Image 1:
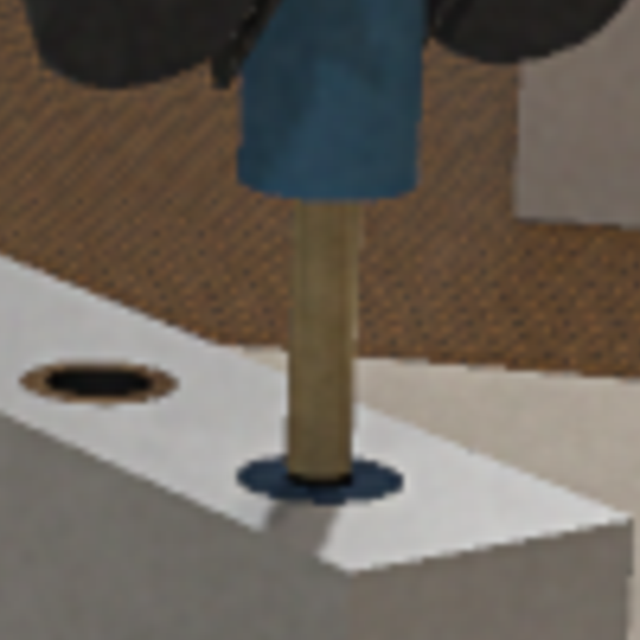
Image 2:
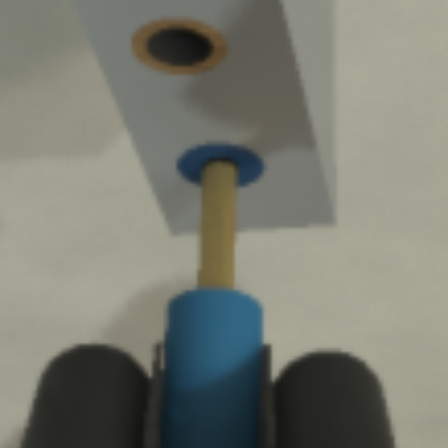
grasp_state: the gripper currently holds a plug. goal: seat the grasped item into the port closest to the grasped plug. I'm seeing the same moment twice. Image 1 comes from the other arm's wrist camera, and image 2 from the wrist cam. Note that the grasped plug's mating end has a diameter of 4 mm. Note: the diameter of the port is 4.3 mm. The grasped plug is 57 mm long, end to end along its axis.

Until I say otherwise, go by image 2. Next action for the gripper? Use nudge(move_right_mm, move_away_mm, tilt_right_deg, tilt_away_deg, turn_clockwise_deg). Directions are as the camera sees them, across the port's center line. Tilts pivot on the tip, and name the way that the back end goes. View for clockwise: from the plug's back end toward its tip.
nudge(0.1, 0.1, 0, 0, 0)
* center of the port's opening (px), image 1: [319, 479]
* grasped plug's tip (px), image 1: [318, 476]
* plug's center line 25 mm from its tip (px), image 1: [331, 62]
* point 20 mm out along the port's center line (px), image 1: [332, 149]
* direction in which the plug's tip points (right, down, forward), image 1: [-0.03, 0.95, 0.31]
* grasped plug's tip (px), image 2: [220, 167]
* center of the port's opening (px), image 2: [220, 166]
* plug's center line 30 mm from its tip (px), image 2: [211, 413]
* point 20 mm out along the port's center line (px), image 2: [215, 325]
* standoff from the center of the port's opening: 0.2 mm
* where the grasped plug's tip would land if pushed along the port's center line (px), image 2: [220, 166]
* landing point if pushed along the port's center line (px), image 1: [318, 478]
